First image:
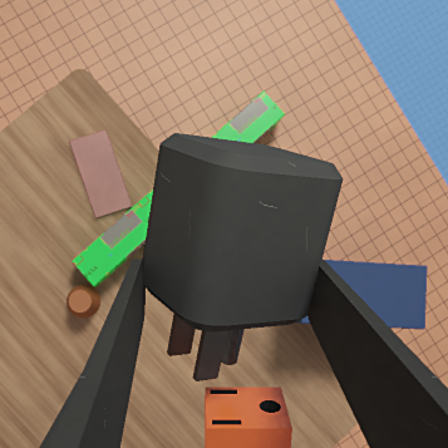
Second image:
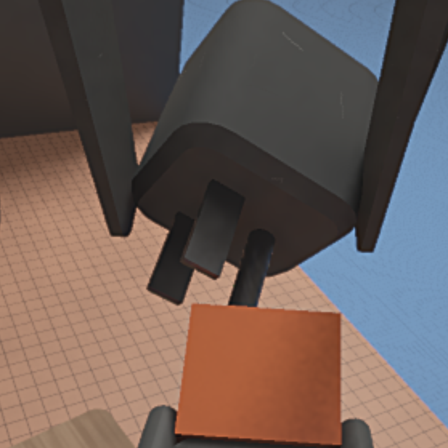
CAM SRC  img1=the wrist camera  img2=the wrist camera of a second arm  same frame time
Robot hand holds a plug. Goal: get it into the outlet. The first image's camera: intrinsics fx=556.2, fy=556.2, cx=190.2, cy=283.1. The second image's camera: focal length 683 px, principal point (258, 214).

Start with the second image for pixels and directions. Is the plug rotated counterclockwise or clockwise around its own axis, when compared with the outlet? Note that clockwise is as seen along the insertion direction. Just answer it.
counterclockwise
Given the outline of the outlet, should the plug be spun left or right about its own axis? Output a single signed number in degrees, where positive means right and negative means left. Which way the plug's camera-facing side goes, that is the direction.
-31
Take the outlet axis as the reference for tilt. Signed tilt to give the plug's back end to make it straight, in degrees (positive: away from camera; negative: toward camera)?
-3°
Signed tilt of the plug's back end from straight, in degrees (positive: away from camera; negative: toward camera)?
+3°
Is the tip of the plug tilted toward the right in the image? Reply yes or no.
no
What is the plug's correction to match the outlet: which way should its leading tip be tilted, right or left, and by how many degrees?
Right, 10 degrees
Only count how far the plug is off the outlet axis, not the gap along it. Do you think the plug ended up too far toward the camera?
No
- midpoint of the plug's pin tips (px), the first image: (208, 364)
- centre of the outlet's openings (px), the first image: (246, 406)
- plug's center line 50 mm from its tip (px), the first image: (249, 164)
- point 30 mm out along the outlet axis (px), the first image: (251, 294)
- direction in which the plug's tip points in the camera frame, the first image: [-0.17, 0.93, 0.32]
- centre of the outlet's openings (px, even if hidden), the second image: (264, 334)
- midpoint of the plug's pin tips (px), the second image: (208, 299)
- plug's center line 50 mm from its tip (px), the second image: (277, 87)
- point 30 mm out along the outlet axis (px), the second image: (274, 168)
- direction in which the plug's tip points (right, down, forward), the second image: [-0.23, 0.78, -0.58]
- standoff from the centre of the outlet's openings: 8 mm
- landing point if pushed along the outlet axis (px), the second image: (203, 347)
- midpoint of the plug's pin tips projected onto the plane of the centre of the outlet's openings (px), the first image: (208, 391)
